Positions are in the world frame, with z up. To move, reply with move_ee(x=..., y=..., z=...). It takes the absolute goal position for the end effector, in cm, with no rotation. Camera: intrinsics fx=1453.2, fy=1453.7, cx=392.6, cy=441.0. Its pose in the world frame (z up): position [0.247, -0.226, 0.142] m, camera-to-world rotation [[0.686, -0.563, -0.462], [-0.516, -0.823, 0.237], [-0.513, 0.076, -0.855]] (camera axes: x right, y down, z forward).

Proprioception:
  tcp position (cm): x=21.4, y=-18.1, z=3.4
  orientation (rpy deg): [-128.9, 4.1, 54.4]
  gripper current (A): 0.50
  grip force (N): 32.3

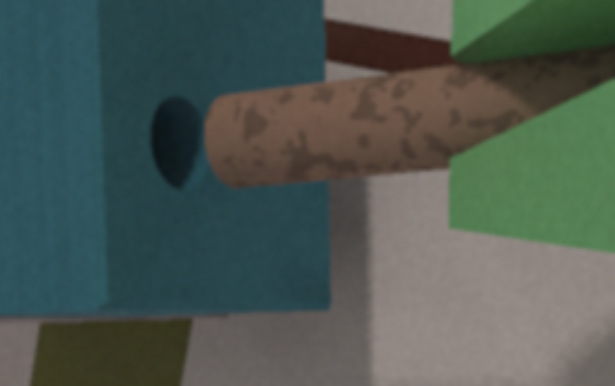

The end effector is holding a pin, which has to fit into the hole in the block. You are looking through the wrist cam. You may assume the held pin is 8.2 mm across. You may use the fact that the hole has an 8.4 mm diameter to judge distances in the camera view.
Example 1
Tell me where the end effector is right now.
x=21.4, y=-18.1, z=3.4
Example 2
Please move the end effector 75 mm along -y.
move_ee(x=21.4, y=-25.6, z=3.4)
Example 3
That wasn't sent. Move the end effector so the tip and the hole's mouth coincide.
move_ee(x=21.0, y=-17.8, z=3.5)
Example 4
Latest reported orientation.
[-128.9, 4.1, 54.4]
